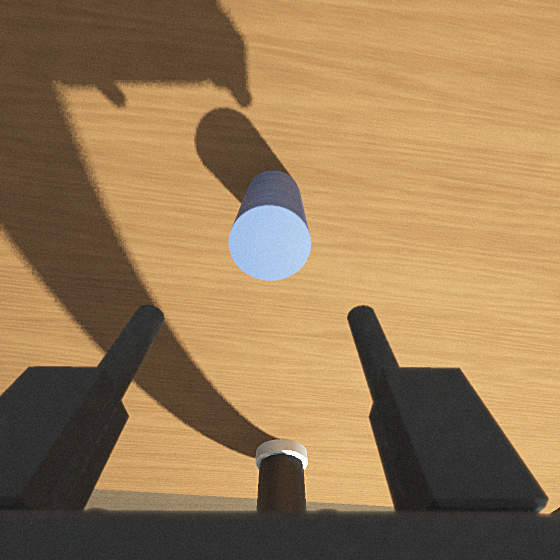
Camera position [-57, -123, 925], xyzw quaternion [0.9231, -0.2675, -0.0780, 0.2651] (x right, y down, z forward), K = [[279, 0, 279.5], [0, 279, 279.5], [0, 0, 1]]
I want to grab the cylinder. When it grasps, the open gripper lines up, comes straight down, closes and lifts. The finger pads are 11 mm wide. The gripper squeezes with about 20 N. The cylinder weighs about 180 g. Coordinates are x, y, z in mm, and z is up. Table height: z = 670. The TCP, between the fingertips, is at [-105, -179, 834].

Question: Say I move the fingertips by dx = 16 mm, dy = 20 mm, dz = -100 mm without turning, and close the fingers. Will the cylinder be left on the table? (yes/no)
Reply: yes

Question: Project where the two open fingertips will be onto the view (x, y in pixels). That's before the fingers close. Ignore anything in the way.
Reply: [214, 189] and [325, 189]

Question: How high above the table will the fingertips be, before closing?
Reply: 64 mm

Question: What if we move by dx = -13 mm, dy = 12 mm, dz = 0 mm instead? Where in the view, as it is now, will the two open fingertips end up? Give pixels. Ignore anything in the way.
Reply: [121, 306] and [304, 307]

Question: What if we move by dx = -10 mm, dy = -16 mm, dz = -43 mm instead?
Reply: [198, 292] and [327, 292]
